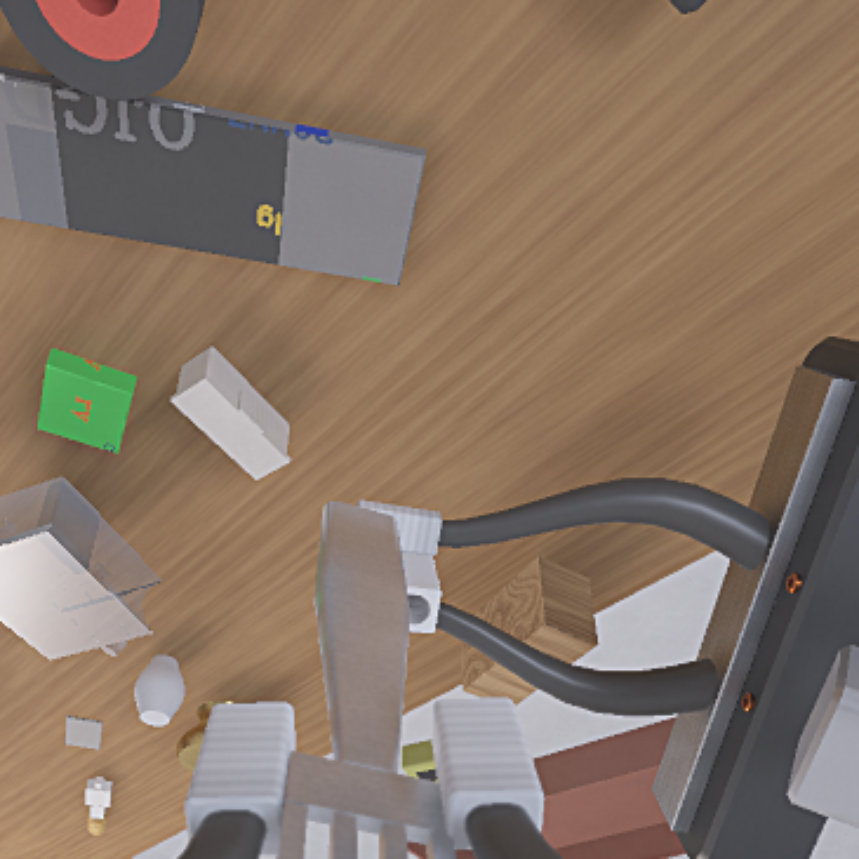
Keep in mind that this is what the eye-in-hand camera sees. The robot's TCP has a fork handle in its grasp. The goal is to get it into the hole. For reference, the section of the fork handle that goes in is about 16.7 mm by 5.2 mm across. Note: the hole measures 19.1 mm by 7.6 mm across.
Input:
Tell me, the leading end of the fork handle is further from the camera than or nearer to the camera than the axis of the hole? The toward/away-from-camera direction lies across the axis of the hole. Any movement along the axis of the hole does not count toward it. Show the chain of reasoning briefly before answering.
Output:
Leading end at x=360, y=514, hole at x=390, y=607
Gap along the axis ≈ 5.3 mm
Pushed straight in, it lands at x=360, y=507
Its miss has a component of 101.2 px nearer to the camera
Scale that way ≈ 4.12 px/mm
Offset = 101.2 / 4.12 = 24.6 mm
Final answer: nearer
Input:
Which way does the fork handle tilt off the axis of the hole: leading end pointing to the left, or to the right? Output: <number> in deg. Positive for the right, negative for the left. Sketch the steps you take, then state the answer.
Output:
Leading end at x=360, y=514
50 mm back along its center line: x=362, y=597
If it were straight, that would be at x=361, y=597
The difference has a component of 0.8 px to the right
At about 5.82 px/mm, that's 0.8 / 5.82 = 0.1 mm
Its rear end leans asin(0.1 / 50) = 0° that way
Final answer: 0
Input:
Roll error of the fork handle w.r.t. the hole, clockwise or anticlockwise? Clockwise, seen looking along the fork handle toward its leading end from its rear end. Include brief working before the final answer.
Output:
Across its leading end, its midline runs from x=338, y=508 to x=382, y=519
Matched to the hole, that would run from x=337, y=511 to x=382, y=516
So it's rolled about 8° clockwise
Final answer: clockwise
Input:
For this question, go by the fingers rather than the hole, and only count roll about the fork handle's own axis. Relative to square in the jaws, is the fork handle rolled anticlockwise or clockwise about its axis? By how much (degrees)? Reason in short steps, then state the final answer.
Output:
Across its leading end, its midline runs from x=338, y=508 to x=382, y=519
Square in the fingers, that would run from x=337, y=514 to x=382, y=513
So it's rolled about 16° clockwise
Final answer: clockwise, 16 degrees
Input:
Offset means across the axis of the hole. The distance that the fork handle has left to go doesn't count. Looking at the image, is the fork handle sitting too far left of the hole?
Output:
Yes
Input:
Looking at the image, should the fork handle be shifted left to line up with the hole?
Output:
No
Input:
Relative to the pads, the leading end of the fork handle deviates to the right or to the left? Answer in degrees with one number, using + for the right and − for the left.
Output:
0
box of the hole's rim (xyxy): [351, 589, 430, 624]
